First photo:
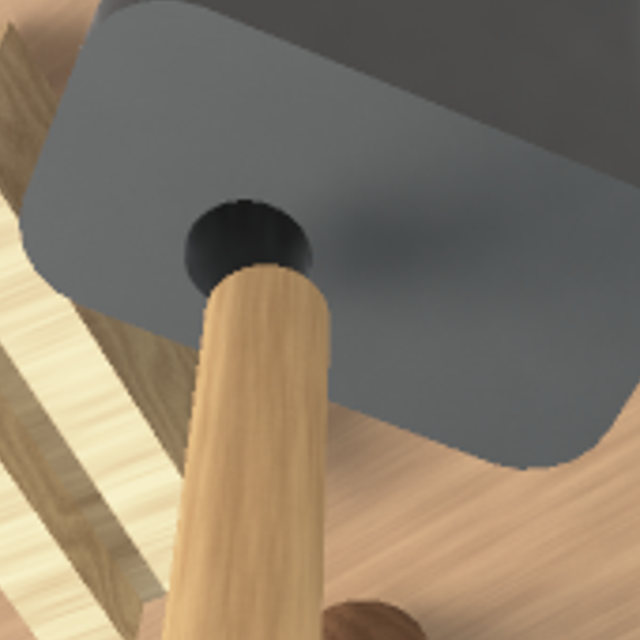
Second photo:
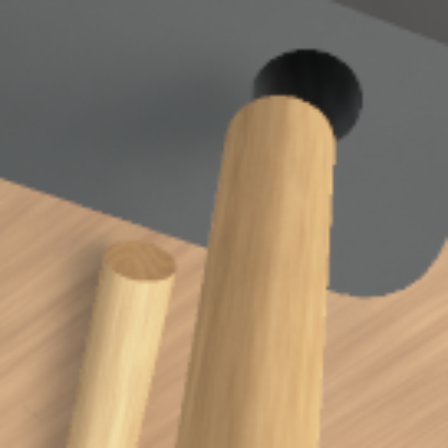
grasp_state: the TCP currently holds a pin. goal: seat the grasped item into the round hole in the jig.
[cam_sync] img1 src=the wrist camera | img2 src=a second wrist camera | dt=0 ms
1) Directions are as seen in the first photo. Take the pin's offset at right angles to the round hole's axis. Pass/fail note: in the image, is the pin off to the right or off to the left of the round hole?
Off to the right
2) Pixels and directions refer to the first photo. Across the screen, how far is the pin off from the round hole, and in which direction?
3.0 mm to the right
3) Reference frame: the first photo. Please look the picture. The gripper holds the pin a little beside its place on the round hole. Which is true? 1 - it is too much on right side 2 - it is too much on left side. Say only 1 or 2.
1
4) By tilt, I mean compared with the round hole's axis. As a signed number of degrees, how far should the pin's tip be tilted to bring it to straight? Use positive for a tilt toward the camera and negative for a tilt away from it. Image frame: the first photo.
+2°
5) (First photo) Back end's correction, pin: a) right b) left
b
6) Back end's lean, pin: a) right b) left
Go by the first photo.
a
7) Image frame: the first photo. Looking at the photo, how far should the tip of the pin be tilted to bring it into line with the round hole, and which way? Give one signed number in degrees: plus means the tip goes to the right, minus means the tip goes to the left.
2°
